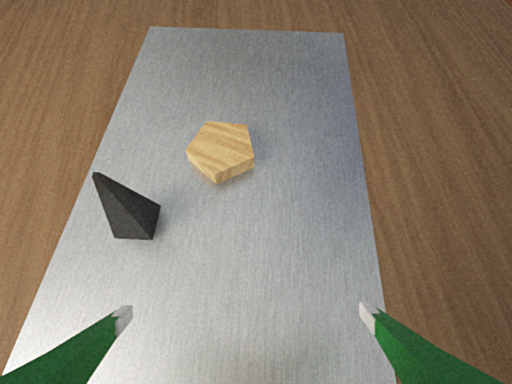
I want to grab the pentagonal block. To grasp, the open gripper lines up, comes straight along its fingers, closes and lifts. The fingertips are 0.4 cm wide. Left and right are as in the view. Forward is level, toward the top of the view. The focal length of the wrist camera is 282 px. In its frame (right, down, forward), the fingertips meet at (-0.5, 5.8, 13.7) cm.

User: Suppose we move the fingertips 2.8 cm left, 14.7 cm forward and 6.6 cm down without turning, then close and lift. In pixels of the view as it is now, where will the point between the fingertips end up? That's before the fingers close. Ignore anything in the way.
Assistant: (222, 151)

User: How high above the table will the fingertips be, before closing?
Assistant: 1.2 cm

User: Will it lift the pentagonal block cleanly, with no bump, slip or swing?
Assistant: Yes.
